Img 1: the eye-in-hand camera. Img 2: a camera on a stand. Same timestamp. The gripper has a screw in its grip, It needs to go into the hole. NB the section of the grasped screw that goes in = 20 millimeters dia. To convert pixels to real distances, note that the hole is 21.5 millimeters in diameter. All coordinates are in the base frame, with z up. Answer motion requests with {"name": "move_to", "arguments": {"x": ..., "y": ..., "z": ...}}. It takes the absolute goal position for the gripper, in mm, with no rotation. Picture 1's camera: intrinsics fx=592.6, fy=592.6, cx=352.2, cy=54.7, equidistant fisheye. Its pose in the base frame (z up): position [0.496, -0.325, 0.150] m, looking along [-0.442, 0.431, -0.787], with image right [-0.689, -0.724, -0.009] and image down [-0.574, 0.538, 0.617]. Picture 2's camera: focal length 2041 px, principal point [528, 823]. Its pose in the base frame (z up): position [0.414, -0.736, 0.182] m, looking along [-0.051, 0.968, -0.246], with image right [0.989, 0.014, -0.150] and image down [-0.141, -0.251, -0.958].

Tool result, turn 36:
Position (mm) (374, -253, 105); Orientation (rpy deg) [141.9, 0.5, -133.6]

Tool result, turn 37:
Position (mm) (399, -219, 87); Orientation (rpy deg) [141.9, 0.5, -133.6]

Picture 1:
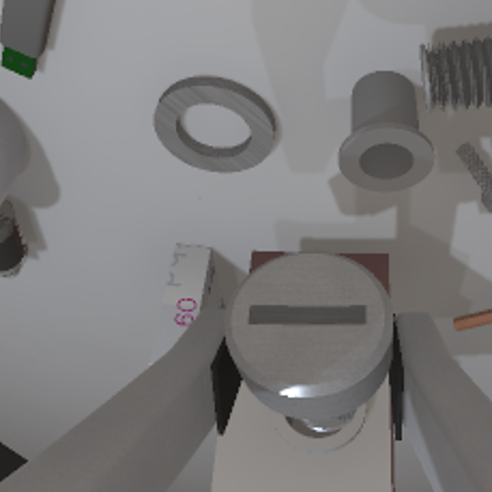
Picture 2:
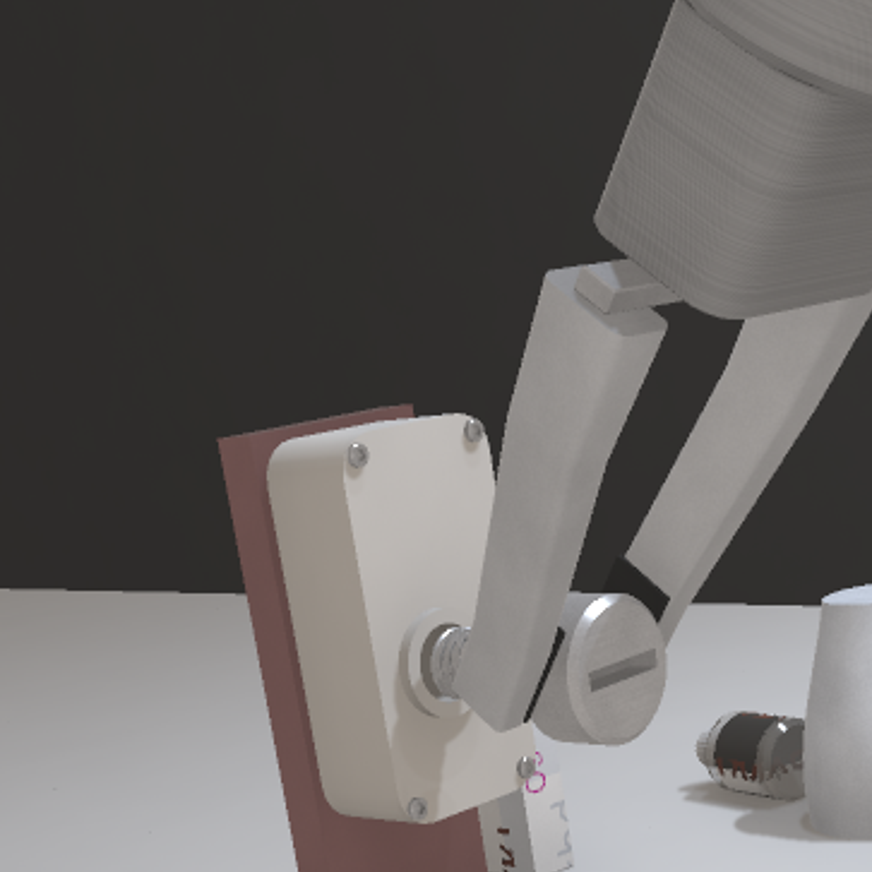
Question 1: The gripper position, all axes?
(399, -219, 87)
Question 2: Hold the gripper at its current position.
{"name": "move_to", "arguments": {"x": 399, "y": -219, "z": 87}}
